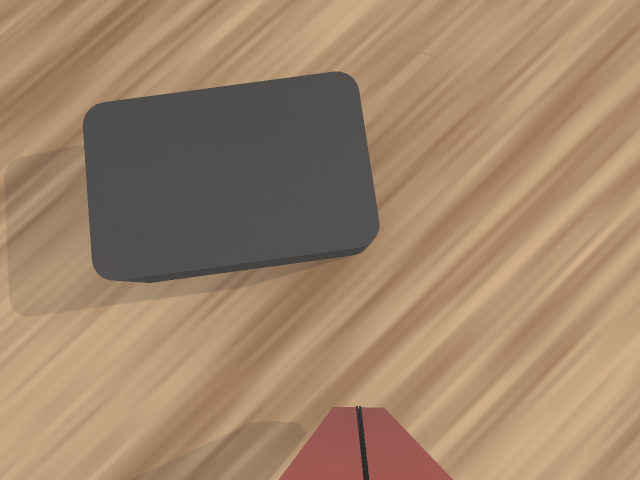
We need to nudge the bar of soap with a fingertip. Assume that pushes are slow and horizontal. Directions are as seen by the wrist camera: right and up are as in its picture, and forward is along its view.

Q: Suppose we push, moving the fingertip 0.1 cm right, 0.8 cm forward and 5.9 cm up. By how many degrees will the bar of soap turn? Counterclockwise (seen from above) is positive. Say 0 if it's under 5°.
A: 13
